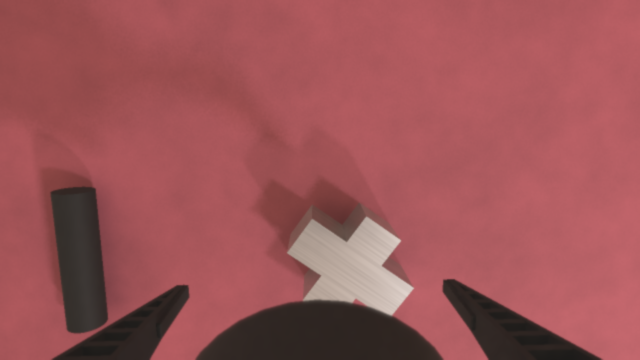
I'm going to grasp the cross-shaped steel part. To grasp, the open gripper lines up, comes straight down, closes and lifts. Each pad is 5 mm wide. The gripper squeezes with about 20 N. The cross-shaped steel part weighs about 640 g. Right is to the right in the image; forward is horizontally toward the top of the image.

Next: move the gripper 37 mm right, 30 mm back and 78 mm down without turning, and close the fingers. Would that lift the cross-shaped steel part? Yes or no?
Yes

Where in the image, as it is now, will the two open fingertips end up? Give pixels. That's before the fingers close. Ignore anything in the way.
[294, 274] and [454, 270]

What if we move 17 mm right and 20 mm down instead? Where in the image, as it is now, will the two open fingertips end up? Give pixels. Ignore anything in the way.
[242, 268] and [463, 264]

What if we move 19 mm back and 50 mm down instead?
[222, 279] and [408, 275]
